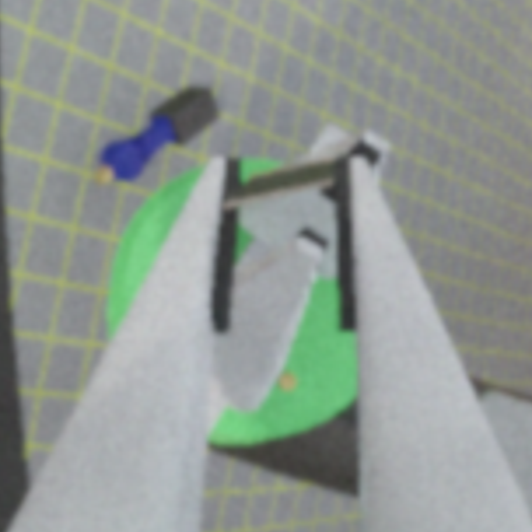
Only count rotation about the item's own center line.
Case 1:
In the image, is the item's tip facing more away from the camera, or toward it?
away

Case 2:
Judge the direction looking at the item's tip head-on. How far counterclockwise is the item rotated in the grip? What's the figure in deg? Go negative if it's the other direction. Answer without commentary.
-12

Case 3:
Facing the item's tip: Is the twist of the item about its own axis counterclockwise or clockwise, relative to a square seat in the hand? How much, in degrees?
12° clockwise
